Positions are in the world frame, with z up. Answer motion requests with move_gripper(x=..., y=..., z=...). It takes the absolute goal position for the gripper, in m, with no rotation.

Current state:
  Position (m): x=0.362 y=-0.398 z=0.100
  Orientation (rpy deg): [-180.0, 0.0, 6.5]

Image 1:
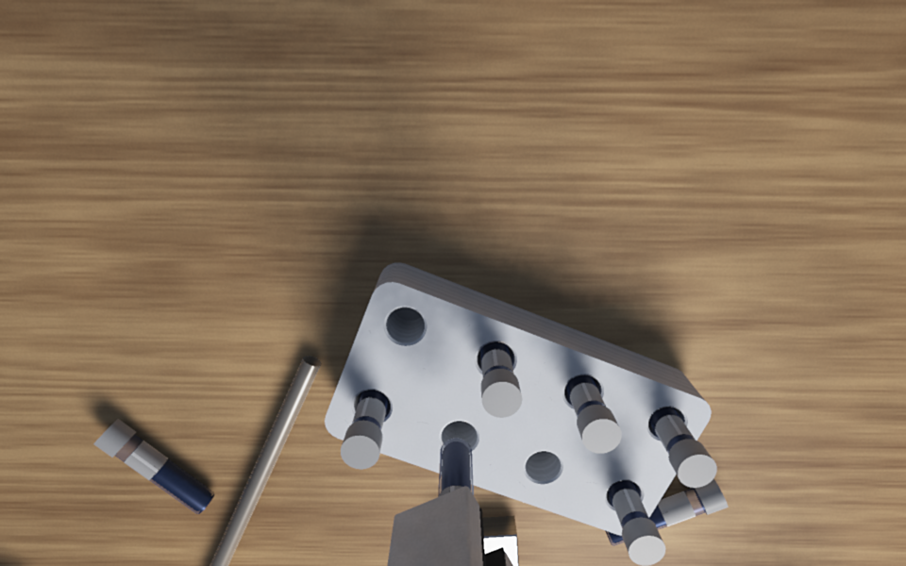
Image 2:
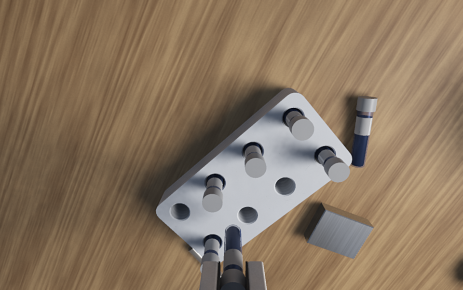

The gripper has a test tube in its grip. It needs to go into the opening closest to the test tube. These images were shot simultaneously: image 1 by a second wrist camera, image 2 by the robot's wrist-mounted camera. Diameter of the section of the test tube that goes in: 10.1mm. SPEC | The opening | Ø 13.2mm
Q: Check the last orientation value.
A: [-180.0, 0.0, 6.5]

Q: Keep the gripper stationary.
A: move_gripper(x=0.362, y=-0.398, z=0.100)
